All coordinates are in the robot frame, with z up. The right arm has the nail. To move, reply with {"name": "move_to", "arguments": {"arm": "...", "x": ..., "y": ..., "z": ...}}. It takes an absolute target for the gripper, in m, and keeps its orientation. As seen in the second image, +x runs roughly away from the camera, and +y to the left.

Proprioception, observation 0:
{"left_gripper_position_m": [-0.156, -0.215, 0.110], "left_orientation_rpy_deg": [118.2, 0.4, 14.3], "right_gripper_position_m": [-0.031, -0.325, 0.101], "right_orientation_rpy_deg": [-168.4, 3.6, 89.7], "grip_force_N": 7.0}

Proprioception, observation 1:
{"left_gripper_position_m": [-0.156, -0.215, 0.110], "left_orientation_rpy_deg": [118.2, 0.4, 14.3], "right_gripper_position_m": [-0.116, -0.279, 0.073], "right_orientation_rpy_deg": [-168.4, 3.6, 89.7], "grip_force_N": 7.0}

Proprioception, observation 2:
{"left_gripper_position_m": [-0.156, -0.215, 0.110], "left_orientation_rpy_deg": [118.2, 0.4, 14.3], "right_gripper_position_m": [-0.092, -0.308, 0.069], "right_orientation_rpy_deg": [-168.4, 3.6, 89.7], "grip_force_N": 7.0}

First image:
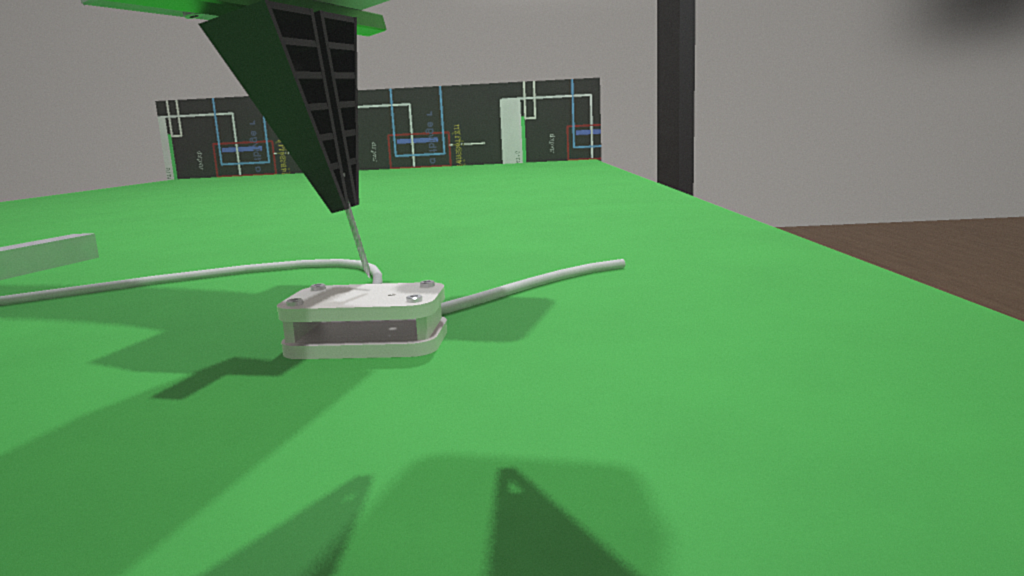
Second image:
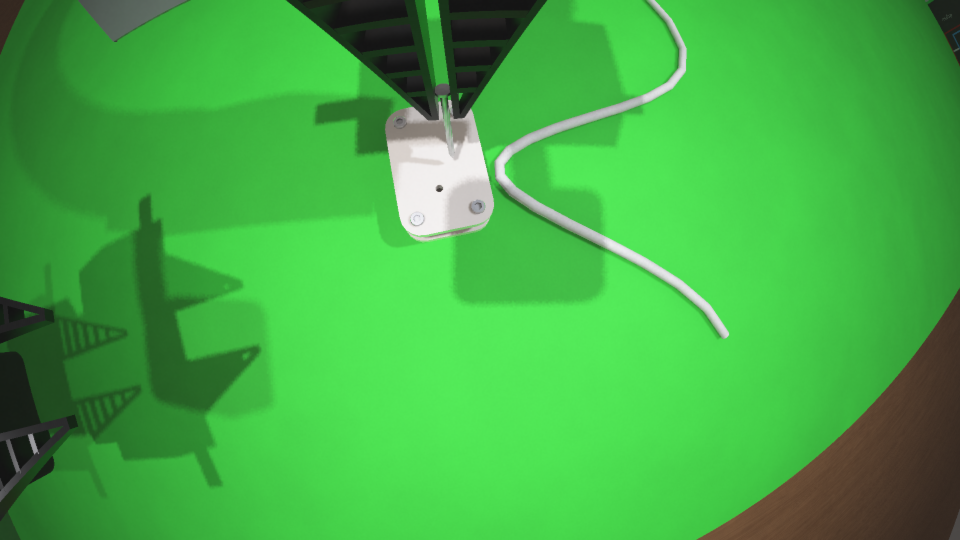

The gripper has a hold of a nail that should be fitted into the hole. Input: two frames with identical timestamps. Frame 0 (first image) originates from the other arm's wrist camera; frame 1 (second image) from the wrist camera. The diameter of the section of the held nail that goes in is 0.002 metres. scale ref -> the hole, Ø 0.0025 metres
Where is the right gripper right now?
[-0.092, -0.308, 0.069]
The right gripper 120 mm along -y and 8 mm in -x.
{"name": "move_to", "arguments": {"arm": "right", "x": -0.100, "y": -0.428, "z": 0.069}}
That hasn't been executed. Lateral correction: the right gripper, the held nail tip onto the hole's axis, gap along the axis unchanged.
{"name": "move_to", "arguments": {"arm": "right", "x": -0.101, "y": -0.303, "z": 0.069}}
